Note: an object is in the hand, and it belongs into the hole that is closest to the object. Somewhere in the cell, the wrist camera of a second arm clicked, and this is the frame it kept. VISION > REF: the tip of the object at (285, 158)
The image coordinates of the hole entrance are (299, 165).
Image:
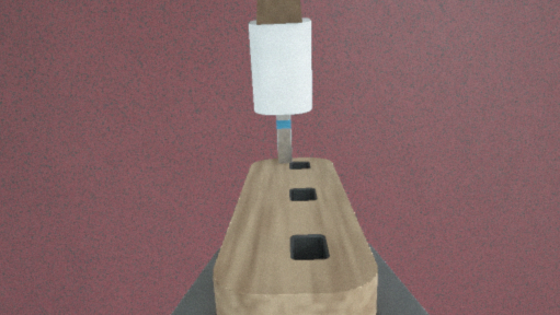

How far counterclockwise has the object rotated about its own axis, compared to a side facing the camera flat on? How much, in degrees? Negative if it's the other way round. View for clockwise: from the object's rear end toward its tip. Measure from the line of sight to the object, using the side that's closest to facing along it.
-1
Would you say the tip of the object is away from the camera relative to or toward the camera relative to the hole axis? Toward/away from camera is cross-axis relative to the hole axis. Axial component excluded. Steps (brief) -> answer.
Tip at (285, 158), hole at (299, 165)
Gap along the axis ≈ 1.3 mm
Pushed straight in, it lands at (285, 162)
Its miss has a component of 2.8 px away from the camera
Scale that way ≈ 0.72 px/mm
Offset = 2.8 / 0.72 = 3.9 mm
So: away
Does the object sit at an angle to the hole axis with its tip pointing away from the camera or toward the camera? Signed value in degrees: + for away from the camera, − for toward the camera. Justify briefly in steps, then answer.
If it were straight, the object would be seen about 78° from end-on
It's seen about 70° from end-on
Its rear end leans 78 - 70 = 8° toward the camera, so its tip points away from the camera
So: 8
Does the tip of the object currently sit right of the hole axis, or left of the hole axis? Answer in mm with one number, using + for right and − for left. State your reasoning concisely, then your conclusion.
Tip at (285, 158), hole at (299, 165)
Gap along the axis ≈ 1.3 mm
Pushed straight in, it lands at (285, 162)
Its miss has a component of 14.2 px left
Scale that way ≈ 3.34 px/mm
Offset = 14.2 / 3.34 = 4.3 mm
So: -4.3
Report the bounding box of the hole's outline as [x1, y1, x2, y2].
[290, 161, 309, 169]
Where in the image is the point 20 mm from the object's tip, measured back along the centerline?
(282, 91)
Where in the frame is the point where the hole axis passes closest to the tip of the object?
(299, 160)
